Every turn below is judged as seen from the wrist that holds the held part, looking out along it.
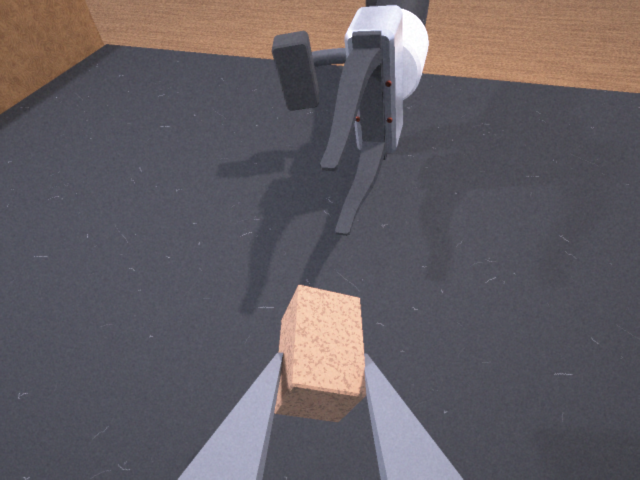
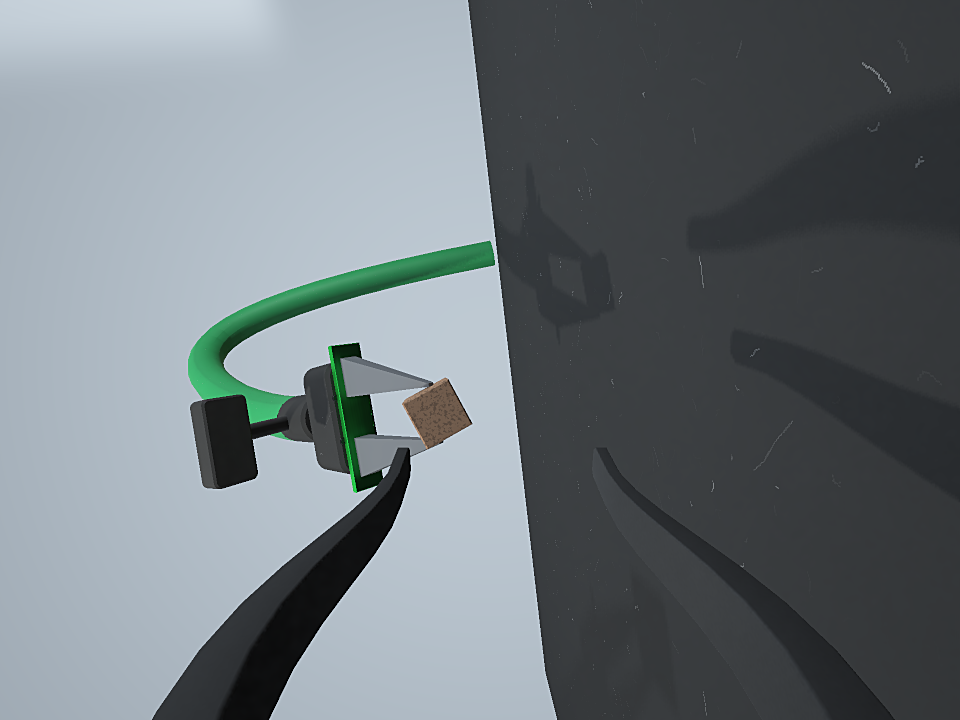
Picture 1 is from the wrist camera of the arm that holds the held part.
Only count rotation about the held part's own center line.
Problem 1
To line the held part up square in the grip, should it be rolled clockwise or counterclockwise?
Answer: counterclockwise
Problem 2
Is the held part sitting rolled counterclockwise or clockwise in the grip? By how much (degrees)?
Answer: clockwise, 18.5 deg
